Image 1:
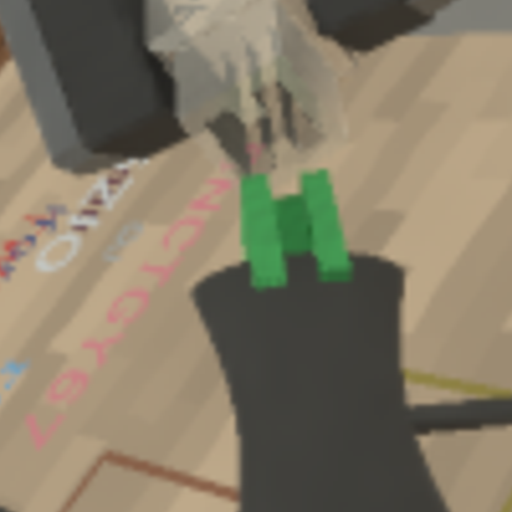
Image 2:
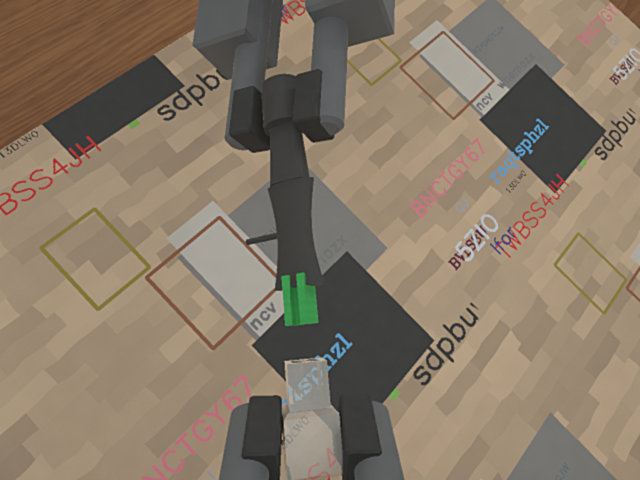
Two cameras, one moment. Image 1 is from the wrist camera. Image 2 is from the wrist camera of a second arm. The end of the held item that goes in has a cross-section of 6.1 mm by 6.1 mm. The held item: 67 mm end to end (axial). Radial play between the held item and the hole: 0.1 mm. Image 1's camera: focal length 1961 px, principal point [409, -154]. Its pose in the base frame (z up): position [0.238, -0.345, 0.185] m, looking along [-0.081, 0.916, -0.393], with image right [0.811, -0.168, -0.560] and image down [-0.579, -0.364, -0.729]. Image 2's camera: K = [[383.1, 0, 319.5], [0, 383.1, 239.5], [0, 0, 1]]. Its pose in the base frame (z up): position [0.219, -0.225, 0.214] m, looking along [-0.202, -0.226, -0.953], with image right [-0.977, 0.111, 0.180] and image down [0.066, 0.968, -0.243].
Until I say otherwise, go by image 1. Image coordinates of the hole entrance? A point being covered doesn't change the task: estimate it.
[264, 131]
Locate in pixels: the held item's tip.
[284, 208]
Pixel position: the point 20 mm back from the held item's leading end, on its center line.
[317, 389]
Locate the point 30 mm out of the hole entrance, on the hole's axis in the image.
[300, 384]
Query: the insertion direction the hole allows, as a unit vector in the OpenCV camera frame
[-0.14, -0.37, 0.92]
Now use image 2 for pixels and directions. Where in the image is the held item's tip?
[302, 324]
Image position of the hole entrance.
[304, 360]
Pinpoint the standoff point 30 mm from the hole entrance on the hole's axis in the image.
[296, 238]
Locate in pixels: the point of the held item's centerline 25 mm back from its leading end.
[293, 227]
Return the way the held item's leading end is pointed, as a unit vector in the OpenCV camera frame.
[0.10, 0.97, -0.23]
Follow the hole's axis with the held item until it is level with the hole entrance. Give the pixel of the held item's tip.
[304, 360]
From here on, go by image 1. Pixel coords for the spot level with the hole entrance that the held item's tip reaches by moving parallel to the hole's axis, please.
[275, 146]
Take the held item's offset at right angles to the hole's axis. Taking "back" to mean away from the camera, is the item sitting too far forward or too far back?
too far back
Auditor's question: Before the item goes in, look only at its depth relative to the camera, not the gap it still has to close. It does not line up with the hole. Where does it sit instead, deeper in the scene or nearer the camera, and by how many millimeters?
Deeper in the scene, 1.4 mm
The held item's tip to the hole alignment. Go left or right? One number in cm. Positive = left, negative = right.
+0.06
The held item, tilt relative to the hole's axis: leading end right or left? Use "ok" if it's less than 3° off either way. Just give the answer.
ok
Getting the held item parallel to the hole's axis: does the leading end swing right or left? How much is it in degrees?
Right, 1°
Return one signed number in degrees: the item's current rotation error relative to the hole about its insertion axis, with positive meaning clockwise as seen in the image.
33
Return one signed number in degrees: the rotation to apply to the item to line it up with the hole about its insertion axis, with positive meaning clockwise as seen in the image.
-33
